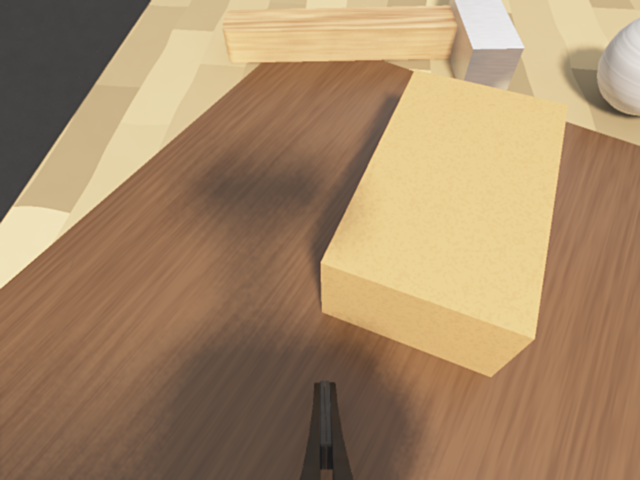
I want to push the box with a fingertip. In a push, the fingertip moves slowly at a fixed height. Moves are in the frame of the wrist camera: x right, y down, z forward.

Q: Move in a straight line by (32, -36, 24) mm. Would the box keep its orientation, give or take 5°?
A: Yes

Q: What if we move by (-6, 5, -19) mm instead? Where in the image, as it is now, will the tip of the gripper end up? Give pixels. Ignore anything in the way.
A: (308, 427)

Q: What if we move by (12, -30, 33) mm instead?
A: (351, 299)
